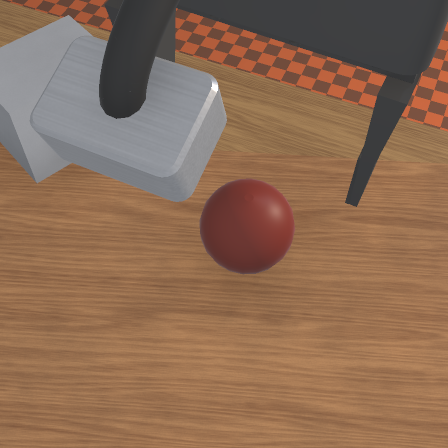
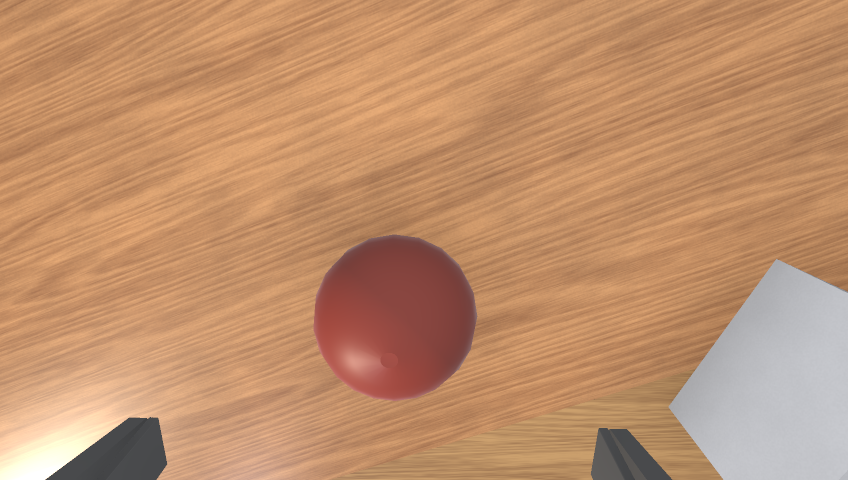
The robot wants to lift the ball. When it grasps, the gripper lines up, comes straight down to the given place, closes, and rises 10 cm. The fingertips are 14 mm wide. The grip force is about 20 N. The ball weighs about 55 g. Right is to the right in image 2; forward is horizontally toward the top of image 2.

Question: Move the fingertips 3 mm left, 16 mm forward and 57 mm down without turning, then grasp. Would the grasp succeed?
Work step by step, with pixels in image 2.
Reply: Open fingertips: (238, 283) and (532, 290)
Their height above the table: 26 mm
Way in: clear.
The fingers overlap it by 30 mm from their tips.
Width at the pads: 54 mm
Once gripped, the pads press on it about 10° from head-on.
Weight: about 55 g
Center of mass: (395, 315), 10 mm horizontally from the middle of where it's gripped
The pads can hold that.
Answer: Yes
